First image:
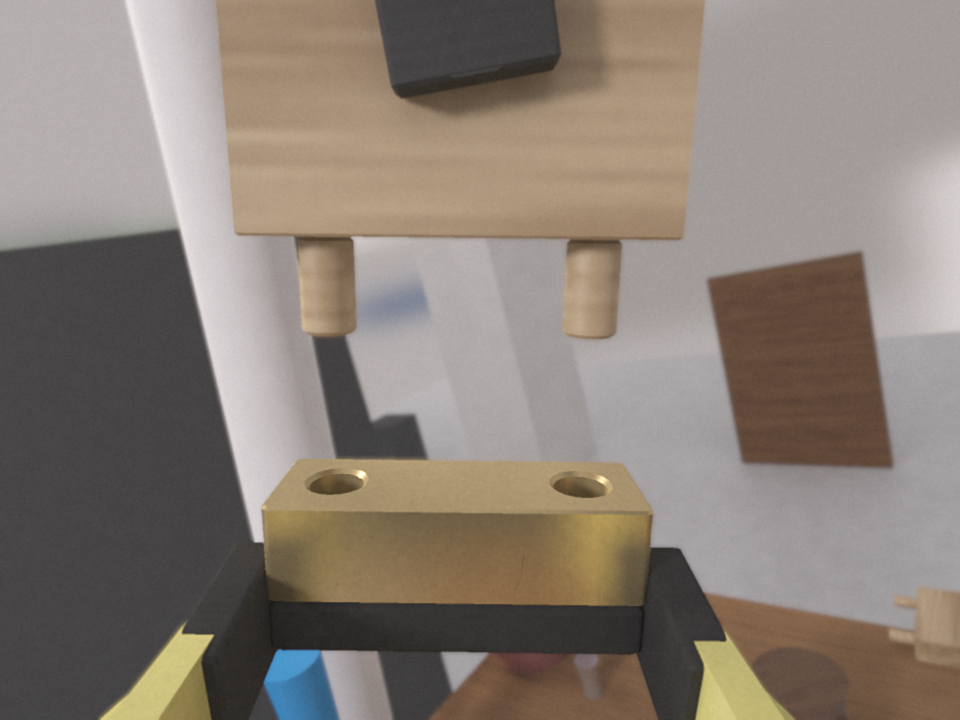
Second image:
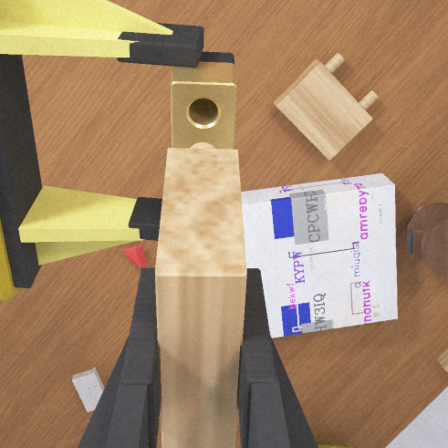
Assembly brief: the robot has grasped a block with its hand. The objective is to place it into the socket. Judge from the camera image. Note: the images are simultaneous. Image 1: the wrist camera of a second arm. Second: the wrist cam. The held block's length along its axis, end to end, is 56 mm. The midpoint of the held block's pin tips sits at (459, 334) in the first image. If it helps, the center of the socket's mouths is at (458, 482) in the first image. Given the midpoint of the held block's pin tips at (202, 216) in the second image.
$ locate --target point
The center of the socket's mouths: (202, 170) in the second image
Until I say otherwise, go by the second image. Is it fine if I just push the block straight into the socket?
Yes. It's lined up and straight, so slide it straight in.
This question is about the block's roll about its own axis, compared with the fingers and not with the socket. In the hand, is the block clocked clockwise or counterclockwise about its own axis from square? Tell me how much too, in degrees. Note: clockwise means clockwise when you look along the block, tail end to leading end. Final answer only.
0.0°
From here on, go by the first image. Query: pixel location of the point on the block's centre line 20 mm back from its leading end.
(460, 188)
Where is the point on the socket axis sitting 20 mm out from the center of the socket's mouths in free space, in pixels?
(459, 353)
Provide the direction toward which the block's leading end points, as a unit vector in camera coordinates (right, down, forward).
[-0.01, 0.98, 0.22]
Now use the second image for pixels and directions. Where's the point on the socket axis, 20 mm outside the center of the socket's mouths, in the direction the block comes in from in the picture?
(202, 210)
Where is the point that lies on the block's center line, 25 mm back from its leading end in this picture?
(201, 279)
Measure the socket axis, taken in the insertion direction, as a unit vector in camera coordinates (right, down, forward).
[-0.07, -0.58, 0.81]
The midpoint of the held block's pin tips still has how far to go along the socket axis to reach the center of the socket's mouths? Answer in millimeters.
23 mm
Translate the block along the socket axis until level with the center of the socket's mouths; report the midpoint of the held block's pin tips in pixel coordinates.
(202, 170)
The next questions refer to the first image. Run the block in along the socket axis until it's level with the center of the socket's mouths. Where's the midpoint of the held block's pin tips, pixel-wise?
(458, 482)
